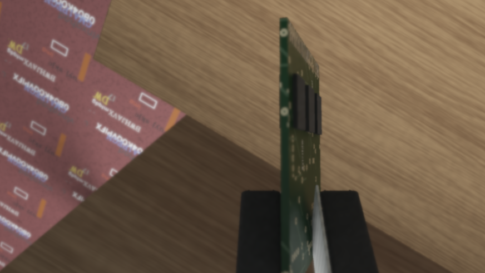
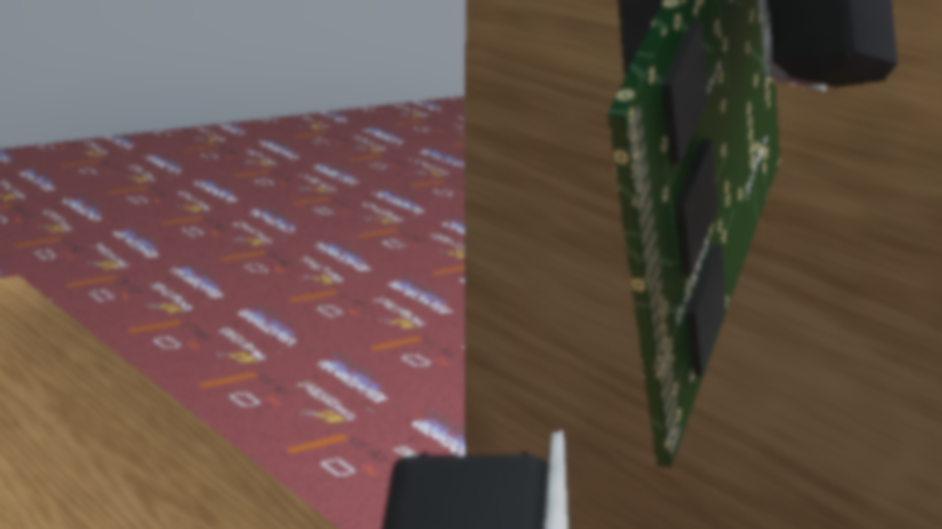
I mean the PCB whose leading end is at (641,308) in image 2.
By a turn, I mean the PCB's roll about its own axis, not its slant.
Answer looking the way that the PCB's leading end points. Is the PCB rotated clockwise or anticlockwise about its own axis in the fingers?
Anticlockwise
